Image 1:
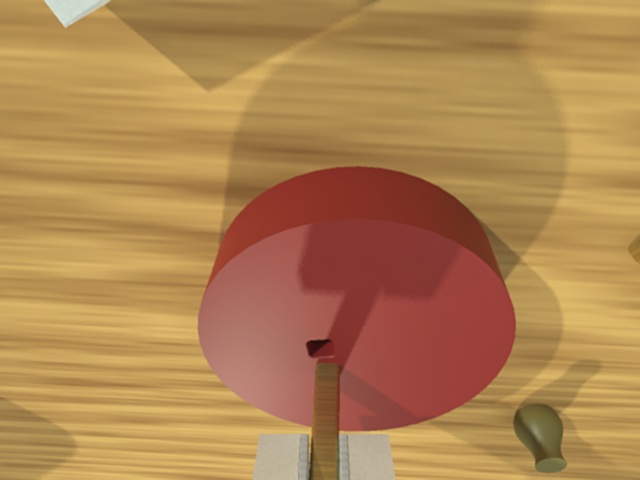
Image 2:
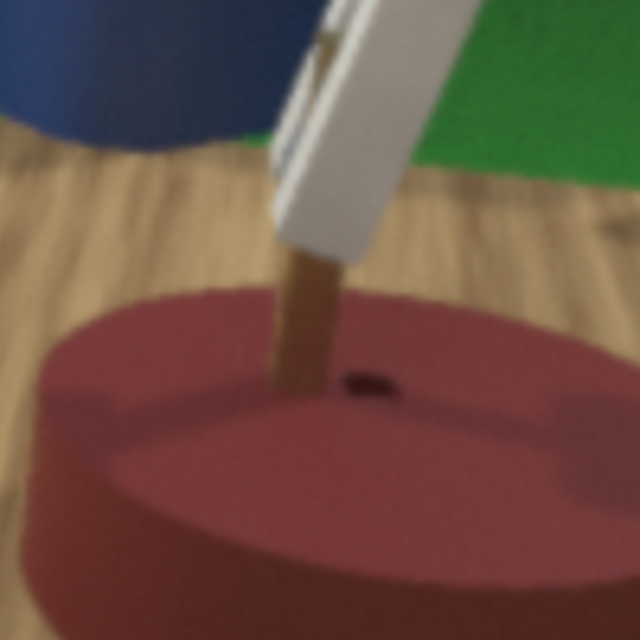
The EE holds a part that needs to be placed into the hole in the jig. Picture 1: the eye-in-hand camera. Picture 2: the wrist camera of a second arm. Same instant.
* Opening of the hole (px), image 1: (320,349)
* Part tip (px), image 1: (327,371)
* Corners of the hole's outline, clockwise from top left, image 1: (305,341), (332,339), (335,356), (310,358)
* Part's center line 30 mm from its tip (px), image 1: (324,456)
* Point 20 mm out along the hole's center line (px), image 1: (318,402)
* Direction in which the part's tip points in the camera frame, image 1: [0.04, -0.62, 0.78]
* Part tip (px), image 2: (296,381)
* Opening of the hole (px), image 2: (372,384)
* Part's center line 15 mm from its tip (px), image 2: (311,285)
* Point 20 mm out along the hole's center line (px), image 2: (394,257)
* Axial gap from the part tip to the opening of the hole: 0.1 mm
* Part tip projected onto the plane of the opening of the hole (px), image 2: (296,382)
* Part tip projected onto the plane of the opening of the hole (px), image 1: (327,370)
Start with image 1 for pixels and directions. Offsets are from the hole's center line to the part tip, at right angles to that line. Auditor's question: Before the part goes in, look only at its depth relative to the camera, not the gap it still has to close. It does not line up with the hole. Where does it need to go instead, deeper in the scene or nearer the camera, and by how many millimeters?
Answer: Nearer the camera, 11.1 mm
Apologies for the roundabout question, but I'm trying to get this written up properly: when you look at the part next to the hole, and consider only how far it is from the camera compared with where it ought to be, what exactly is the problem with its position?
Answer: It's too far from the camera
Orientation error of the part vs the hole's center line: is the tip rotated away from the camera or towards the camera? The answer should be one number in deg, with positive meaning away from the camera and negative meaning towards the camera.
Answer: 0
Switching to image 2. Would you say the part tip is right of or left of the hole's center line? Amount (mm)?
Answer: Left, 10.9 mm
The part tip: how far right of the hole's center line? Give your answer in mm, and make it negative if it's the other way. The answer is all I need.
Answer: -10.9
